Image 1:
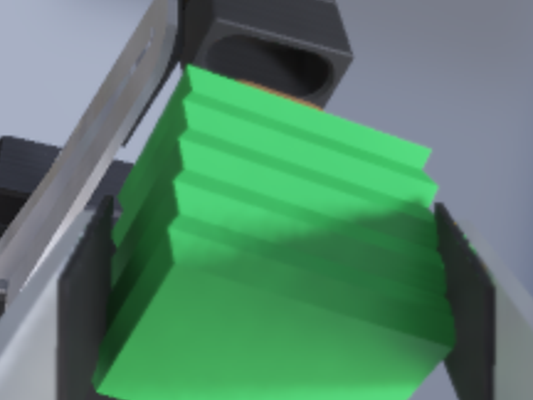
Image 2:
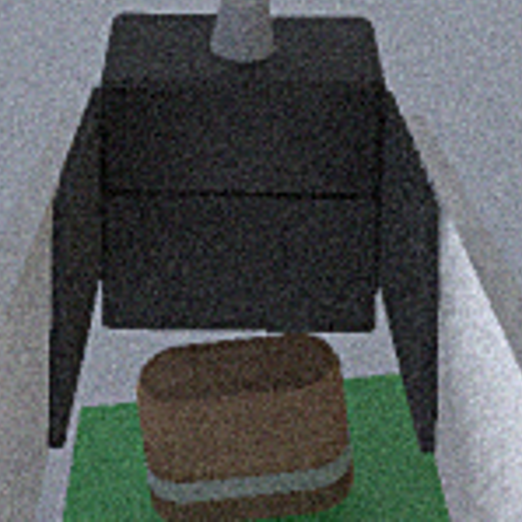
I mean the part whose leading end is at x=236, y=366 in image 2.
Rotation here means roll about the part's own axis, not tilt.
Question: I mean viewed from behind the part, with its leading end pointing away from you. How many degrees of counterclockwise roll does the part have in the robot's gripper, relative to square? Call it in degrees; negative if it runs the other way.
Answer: -23

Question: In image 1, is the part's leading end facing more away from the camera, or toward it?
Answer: Away

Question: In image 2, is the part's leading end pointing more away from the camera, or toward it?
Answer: Toward

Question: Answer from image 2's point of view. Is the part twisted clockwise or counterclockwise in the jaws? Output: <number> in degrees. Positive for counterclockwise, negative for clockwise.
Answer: 23

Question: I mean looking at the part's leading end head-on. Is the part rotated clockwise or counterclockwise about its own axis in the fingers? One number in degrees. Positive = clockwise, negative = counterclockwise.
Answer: -23

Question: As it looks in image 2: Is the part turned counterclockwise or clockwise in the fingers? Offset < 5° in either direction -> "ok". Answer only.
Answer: Counterclockwise
